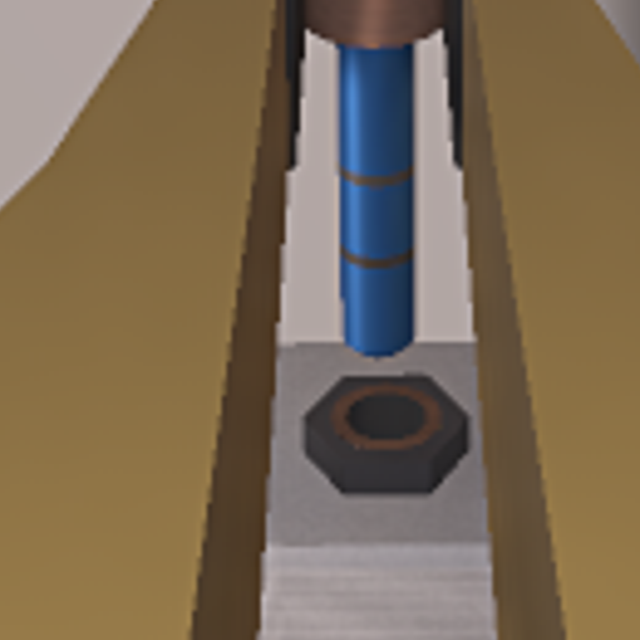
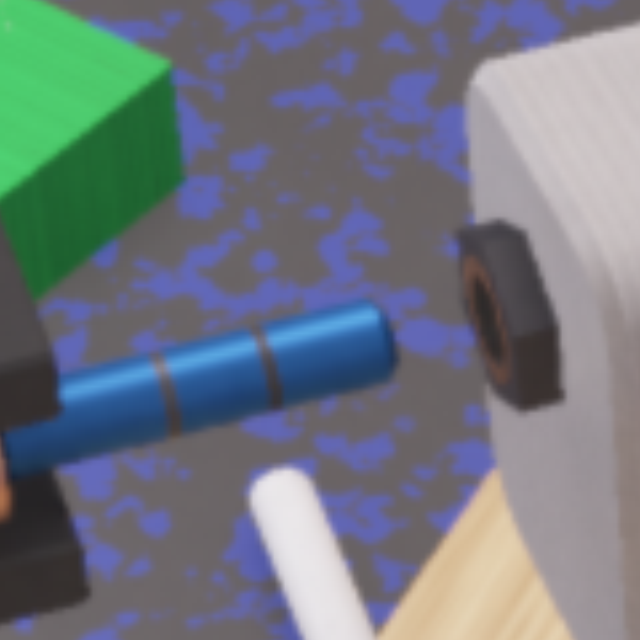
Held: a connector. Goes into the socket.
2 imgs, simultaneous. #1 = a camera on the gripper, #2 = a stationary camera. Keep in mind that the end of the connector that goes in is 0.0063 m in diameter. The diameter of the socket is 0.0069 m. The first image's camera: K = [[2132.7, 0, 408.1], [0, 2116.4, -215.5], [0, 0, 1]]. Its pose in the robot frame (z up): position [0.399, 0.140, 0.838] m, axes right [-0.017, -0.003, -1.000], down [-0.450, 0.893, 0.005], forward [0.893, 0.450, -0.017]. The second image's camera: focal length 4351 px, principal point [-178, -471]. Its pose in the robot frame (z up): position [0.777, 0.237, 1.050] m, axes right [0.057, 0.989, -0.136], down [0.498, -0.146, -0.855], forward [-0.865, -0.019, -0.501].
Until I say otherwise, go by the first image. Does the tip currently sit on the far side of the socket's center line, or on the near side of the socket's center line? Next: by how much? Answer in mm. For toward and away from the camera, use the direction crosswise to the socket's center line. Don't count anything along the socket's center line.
0 mm
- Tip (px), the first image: [379, 343]
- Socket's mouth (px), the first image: [386, 416]
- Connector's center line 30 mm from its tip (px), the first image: [375, 17]
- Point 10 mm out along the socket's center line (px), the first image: [385, 315]
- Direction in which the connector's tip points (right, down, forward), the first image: [0.01, 0.95, 0.30]
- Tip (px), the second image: [388, 337]
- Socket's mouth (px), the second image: [487, 320]
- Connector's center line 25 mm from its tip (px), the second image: [54, 422]
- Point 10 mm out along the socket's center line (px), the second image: [355, 353]
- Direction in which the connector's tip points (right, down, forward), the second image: [0.97, -0.22, 0.12]
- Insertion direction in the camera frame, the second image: [0.97, -0.22, 0.11]
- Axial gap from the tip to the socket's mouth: 7 mm
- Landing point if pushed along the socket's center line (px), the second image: [486, 312]
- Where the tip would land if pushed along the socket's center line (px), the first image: [379, 418]
